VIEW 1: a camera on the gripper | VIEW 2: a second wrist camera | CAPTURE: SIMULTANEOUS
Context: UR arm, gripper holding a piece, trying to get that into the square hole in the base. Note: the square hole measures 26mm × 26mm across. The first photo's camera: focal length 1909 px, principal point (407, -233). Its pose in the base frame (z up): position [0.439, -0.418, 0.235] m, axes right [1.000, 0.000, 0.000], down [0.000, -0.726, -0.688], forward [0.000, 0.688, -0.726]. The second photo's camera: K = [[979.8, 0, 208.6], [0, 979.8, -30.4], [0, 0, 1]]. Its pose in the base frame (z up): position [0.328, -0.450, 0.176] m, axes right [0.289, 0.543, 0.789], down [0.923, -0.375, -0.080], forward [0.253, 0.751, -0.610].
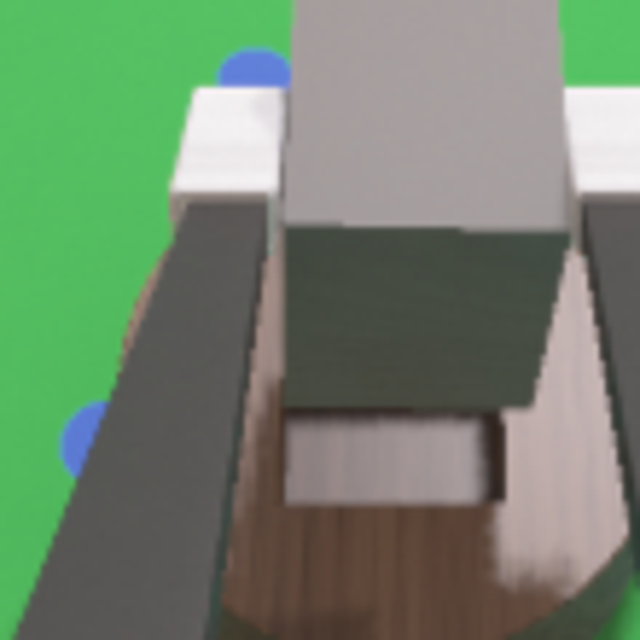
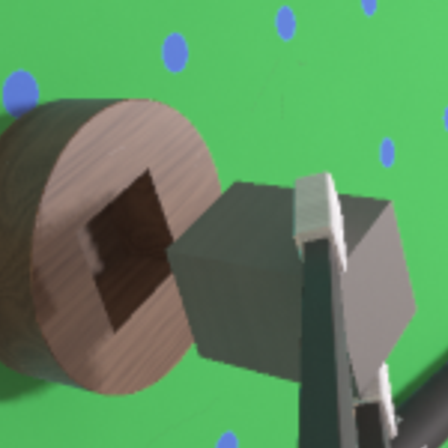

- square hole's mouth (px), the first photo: (391, 392)
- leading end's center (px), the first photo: (407, 293)
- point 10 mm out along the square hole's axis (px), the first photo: (391, 352)
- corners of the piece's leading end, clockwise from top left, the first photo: (292, 184), (522, 190), (532, 411), (282, 405)
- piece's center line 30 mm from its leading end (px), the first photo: (422, 144)
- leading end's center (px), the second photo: (217, 266)
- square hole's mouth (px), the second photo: (131, 248)
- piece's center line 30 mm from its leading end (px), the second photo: (342, 290)
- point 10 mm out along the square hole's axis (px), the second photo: (165, 252)
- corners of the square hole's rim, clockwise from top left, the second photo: (75, 232), (148, 167), (181, 263), (114, 334)
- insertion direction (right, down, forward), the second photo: [-0.79, 0.08, 0.61]
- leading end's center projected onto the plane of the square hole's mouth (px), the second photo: (134, 255)
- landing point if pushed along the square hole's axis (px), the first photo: (407, 391)

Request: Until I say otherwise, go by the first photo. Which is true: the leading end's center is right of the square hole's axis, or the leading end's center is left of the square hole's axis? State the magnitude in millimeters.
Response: right, 2 mm

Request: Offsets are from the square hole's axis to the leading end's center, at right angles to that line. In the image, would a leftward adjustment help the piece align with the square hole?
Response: Yes

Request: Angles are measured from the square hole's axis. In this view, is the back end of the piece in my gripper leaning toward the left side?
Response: No

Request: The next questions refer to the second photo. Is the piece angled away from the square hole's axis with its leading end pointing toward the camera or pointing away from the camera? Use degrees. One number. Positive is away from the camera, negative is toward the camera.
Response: -1.1

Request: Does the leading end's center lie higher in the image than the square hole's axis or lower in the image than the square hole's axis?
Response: lower

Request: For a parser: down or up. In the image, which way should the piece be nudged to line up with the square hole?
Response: up
